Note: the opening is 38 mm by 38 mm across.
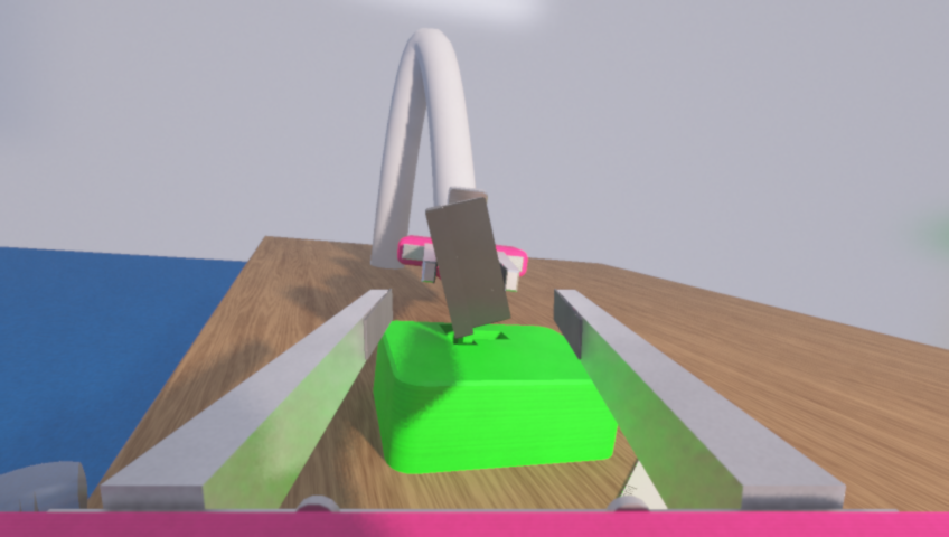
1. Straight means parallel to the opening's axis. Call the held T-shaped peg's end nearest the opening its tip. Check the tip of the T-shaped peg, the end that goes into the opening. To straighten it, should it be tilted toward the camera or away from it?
Toward the camera
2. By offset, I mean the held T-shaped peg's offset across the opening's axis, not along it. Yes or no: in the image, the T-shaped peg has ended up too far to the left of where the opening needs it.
No
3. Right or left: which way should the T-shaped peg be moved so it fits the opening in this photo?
left
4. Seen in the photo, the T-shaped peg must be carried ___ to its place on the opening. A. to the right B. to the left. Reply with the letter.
B
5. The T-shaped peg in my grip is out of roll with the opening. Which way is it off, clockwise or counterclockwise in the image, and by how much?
Clockwise, by 11.6°.
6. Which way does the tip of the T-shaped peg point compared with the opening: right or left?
Right
